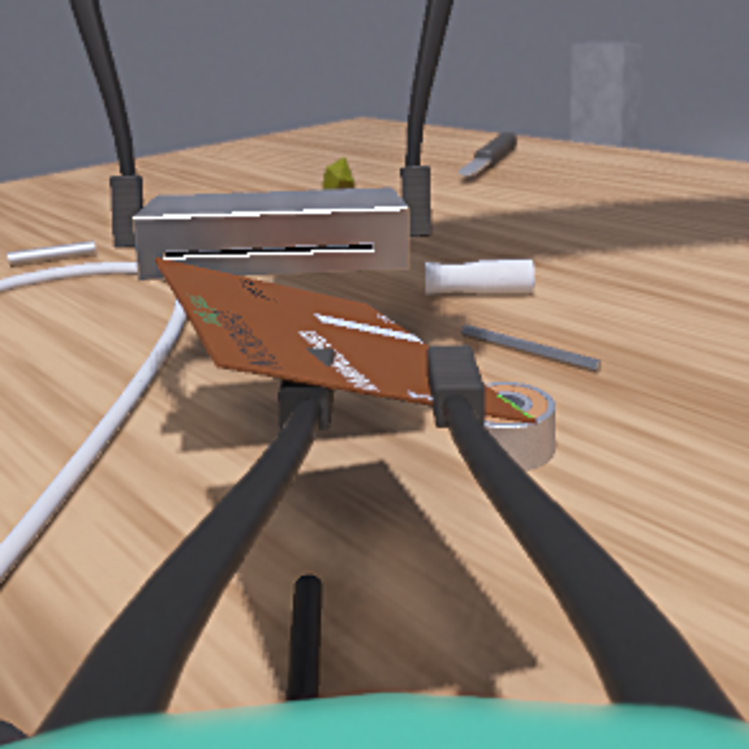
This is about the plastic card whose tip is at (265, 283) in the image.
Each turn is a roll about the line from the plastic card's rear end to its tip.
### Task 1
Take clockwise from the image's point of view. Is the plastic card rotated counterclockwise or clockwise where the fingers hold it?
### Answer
Clockwise
